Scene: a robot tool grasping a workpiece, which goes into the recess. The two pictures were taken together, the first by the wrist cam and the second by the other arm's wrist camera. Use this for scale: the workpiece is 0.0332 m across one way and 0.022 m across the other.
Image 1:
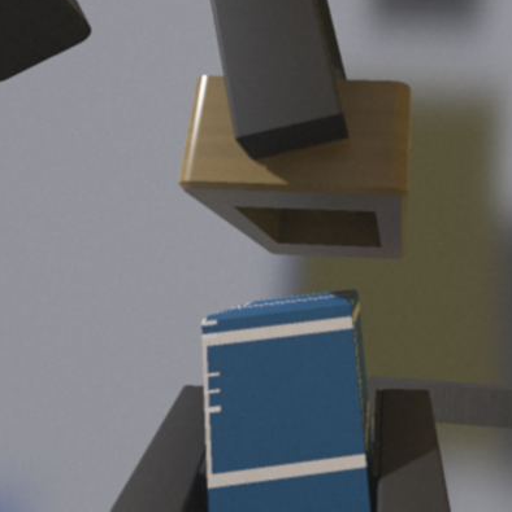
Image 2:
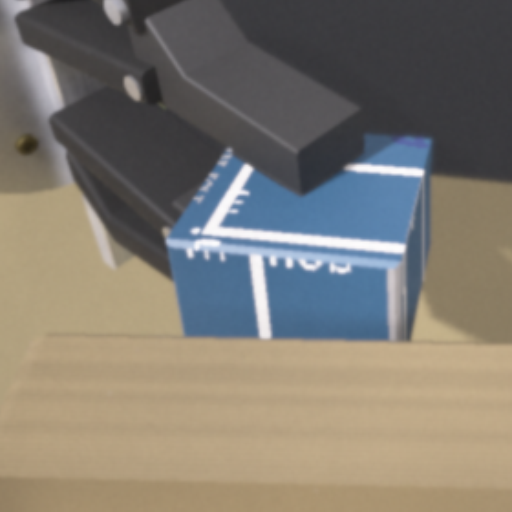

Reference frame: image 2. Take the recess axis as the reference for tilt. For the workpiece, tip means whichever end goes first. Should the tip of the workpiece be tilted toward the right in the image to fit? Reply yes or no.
yes
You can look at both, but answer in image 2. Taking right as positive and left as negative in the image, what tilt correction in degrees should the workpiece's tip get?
10°
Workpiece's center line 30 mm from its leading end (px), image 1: [306, 485]
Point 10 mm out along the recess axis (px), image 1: [313, 284]
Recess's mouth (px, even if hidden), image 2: [275, 413]
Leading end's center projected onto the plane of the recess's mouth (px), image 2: [271, 398]
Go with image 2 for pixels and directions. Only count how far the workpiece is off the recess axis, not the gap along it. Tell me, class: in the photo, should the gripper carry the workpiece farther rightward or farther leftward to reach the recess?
It should carry it farther rightward.
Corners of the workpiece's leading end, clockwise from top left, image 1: [207, 315], [254, 300], [353, 289], [345, 299]
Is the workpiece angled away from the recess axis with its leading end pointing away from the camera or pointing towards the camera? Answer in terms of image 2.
Towards
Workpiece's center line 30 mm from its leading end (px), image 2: [335, 193]
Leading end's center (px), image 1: [292, 300]
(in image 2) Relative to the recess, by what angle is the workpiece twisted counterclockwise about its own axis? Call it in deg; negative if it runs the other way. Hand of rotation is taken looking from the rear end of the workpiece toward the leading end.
-2
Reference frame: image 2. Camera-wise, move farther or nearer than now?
Farther
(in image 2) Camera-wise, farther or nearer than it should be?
Nearer
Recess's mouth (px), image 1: [318, 230]
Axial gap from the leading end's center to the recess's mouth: 12.8 mm
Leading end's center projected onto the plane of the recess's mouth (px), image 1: [299, 229]
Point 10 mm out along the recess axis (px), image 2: [286, 347]
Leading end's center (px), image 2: [285, 315]
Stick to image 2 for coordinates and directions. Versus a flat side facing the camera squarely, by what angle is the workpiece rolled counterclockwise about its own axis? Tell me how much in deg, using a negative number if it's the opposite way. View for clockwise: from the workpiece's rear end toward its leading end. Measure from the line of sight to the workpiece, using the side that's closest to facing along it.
-21
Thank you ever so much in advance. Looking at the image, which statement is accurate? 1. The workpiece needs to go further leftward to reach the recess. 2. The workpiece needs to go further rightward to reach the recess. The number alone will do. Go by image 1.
2
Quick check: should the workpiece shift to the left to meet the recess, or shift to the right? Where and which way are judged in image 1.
It should shift to the right.
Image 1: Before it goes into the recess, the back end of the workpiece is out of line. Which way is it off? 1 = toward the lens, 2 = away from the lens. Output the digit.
2
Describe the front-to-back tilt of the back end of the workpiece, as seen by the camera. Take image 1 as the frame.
Leaning away from the camera
